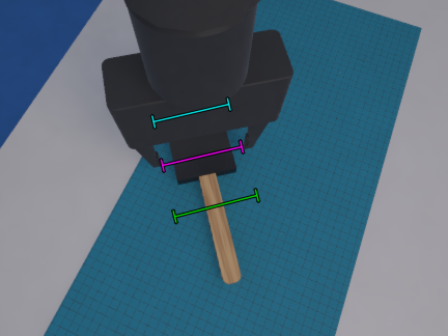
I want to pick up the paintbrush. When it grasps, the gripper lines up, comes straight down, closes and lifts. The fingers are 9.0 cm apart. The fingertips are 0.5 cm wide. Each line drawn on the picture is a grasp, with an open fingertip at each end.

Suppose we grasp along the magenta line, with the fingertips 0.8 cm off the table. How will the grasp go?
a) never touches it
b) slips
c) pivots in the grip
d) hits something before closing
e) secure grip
e
